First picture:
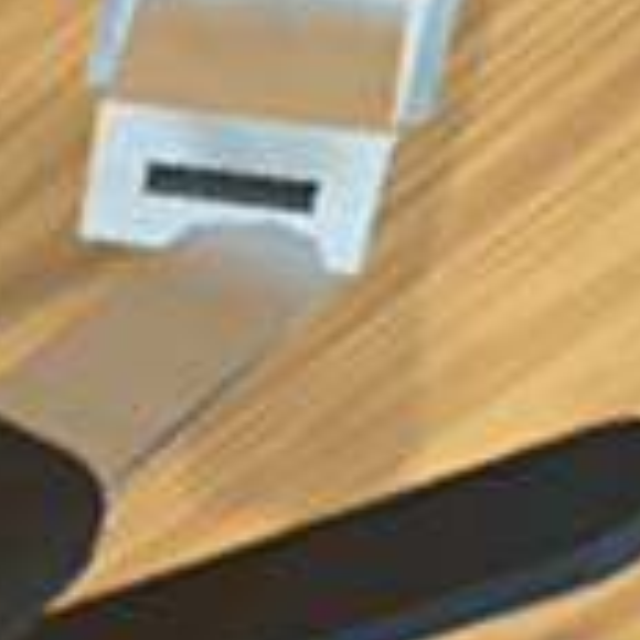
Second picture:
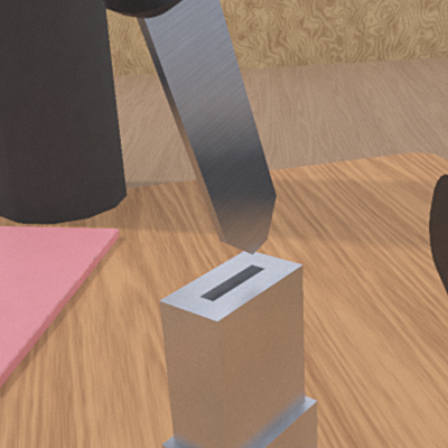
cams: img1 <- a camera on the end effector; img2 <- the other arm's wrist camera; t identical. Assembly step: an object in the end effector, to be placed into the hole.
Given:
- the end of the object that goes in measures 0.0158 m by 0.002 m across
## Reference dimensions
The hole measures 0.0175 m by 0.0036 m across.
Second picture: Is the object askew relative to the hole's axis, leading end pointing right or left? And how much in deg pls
12° right

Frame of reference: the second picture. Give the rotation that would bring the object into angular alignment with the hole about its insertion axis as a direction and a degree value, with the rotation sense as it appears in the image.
anticlockwise 6 deg

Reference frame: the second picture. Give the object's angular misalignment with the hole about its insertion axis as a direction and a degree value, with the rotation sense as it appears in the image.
clockwise 6 deg

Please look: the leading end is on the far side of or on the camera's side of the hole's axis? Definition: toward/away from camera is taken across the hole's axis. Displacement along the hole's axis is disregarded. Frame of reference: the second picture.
Far side

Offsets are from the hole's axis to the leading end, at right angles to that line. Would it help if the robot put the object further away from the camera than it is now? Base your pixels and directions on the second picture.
No

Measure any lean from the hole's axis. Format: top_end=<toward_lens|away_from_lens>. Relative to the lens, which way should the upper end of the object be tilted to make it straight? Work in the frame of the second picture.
top_end=away_from_lens

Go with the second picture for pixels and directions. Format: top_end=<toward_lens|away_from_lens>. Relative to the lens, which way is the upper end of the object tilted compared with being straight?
top_end=toward_lens

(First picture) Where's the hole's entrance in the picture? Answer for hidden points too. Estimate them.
x=230, y=187

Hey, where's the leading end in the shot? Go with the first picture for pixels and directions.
x=294, y=233

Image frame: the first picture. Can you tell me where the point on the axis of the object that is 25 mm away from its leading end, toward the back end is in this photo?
x=176, y=331

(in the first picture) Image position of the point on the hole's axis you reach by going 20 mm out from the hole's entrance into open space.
x=209, y=275

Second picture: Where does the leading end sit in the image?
x=258, y=246

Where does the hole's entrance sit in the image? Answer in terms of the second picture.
x=233, y=282

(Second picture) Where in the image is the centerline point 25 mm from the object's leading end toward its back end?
x=226, y=150

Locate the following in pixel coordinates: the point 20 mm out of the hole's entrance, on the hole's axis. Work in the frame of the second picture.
x=228, y=190

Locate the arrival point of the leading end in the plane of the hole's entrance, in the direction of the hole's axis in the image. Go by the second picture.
x=259, y=270

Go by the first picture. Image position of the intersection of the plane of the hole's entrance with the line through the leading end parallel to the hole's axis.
x=298, y=209
